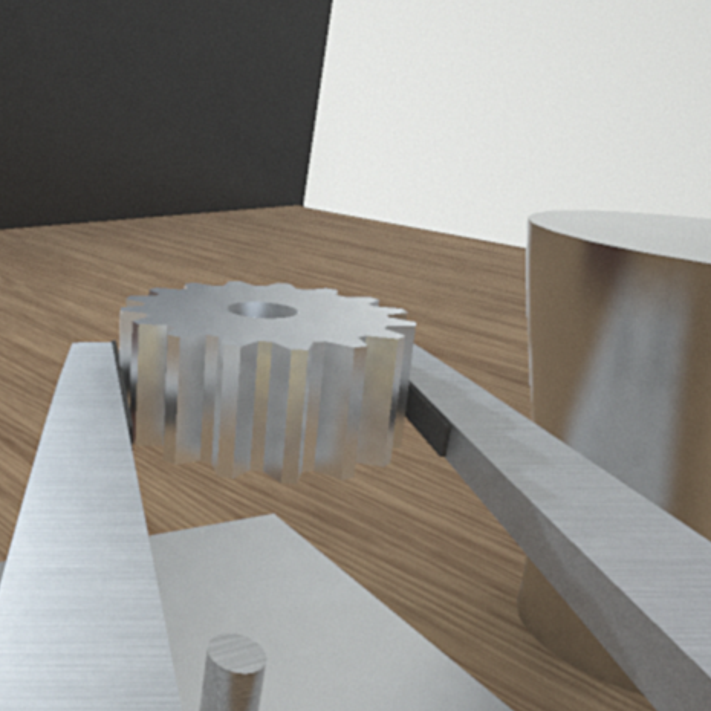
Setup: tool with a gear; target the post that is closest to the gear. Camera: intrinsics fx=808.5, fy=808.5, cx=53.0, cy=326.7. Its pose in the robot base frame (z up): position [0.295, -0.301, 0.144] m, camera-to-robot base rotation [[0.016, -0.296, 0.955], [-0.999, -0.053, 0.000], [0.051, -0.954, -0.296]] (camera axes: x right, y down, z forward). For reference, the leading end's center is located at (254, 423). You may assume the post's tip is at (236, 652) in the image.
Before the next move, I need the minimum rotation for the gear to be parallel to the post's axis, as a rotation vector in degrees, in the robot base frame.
[3, -2, 0]
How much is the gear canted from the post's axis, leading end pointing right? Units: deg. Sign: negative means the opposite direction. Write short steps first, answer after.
Leading end at (254, 423)
20 mm back along its center line: (261, 314)
If it were straight, that would be at (268, 316)
The difference has a component of 7.4 px left
At about 6.0 px/mm, that's 7.4 / 6.0 = 1.2 mm
Its back end leans asin(1.2 / 20) = 3° that way, so its leading end points right
=> 3
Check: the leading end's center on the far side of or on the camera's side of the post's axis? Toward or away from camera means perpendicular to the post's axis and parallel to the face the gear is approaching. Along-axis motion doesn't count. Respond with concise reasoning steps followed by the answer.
Leading end at (254, 423), post at (236, 652)
Gap along the axis ≈ 46.5 mm
Pushed straight on, it lands at (224, 641)
Its miss has a component of 8.3 px away from the camera
Scale that way ≈ 3.29 px/mm
Offset = 8.3 / 3.29 = 2.5 mm
=> far side
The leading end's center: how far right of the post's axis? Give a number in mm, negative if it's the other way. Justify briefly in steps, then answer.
Leading end at (254, 423), post at (236, 652)
Gap along the axis ≈ 46.5 mm
Pushed straight on, it lands at (224, 641)
Its miss has a component of 13.3 px left
Scale that way ≈ 5.36 px/mm
Offset = 13.3 / 5.36 = 2.5 mm
=> -2.5
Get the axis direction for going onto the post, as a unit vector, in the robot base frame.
[0.00, 0.00, -1.00]
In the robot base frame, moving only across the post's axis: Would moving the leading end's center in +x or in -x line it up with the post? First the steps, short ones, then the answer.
Move right ≈ 2.5 mm, along [-0.27, -0.96, 0.00]
Move away from the camera ≈ -2.5 mm, along [0.96, -0.27, 0.00]
x: 2.5 × -0.27 + -2.5 × 0.96 = -3.1 mm
=> -x
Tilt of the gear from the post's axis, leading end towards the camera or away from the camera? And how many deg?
1 degree towards
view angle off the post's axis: 53 degrees
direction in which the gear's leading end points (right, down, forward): [0.00, 0.97, 0.26]
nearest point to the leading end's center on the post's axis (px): (268, 431)
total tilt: 4 degrees
